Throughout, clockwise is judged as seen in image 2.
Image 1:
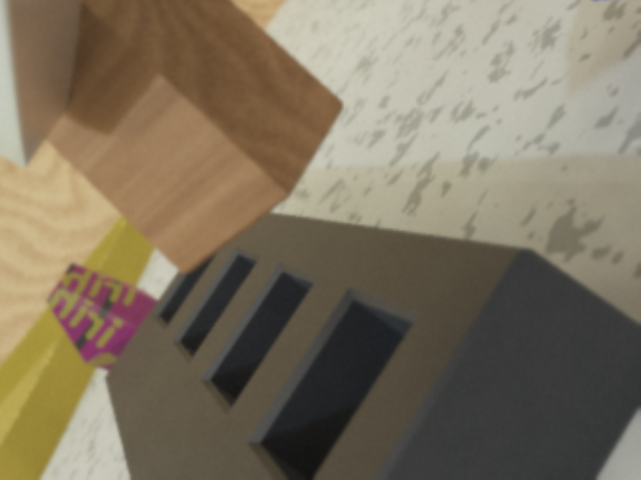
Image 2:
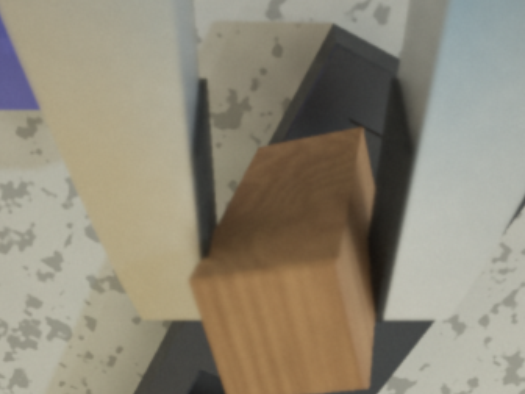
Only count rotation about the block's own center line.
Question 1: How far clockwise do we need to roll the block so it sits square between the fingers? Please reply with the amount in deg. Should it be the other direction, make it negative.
14
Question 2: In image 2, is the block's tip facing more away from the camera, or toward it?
away
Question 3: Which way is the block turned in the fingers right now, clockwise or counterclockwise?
counterclockwise
